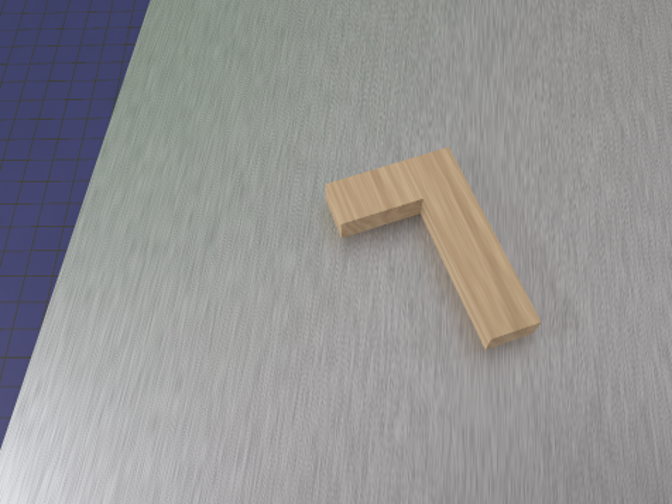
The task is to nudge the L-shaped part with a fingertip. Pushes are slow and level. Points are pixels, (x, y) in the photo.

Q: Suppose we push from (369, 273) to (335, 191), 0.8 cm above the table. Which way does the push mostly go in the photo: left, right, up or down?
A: up

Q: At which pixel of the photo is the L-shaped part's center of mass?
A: (437, 229)

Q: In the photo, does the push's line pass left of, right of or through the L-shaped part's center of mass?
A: Left of it

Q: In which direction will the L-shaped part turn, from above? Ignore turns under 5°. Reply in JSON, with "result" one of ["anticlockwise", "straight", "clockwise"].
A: {"result": "clockwise"}
